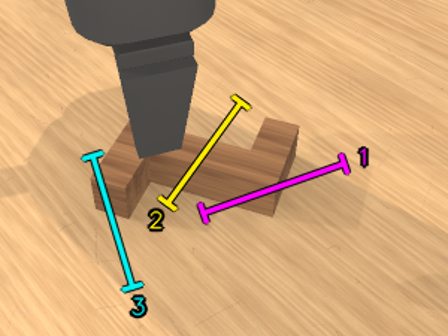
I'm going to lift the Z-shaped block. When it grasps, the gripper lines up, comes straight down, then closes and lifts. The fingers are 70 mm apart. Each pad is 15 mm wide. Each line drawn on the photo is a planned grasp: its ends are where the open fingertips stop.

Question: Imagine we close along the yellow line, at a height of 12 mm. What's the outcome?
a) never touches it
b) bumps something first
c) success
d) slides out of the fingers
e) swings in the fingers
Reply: c
